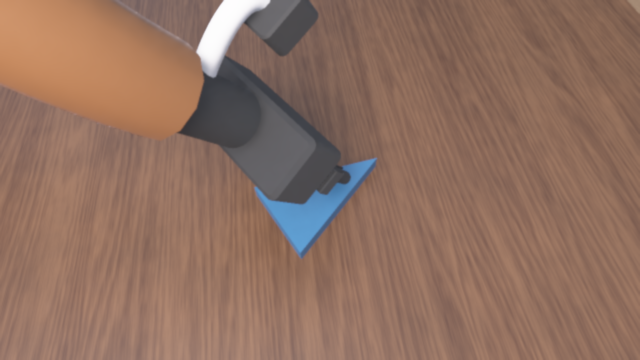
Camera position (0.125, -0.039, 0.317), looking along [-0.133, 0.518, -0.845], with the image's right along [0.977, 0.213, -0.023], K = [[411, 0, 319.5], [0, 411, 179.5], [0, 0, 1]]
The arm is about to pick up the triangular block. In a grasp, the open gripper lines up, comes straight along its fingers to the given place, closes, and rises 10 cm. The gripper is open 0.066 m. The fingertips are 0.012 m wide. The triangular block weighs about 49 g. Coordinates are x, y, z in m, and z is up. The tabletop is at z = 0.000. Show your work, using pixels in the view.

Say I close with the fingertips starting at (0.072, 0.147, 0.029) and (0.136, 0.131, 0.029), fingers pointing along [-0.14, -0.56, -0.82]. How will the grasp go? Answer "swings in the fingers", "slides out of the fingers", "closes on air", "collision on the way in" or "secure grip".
Open fingertips: (312, 169) and (385, 199)
Their height above the table: 0.029 m
Way in: clear.
Between the pads: nothing. They close 0.015 m short of it.
Answer: closes on air
